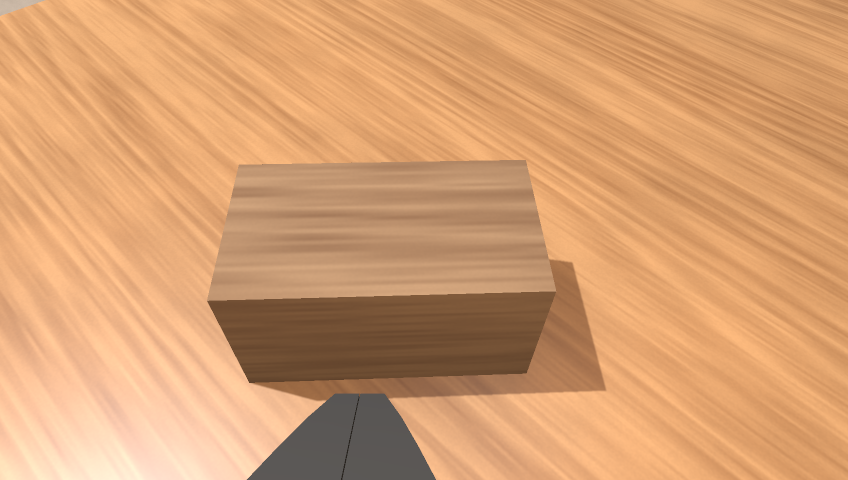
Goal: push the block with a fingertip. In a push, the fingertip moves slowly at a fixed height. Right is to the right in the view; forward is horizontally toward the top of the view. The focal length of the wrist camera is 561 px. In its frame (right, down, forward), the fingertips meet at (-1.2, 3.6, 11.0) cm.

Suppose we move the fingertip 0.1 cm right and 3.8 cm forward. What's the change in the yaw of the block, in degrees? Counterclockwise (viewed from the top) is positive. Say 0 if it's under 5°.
0

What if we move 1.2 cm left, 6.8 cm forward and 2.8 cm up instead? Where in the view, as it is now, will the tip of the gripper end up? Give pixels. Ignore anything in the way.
(320, 90)

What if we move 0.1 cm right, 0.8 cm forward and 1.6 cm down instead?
(370, 415)
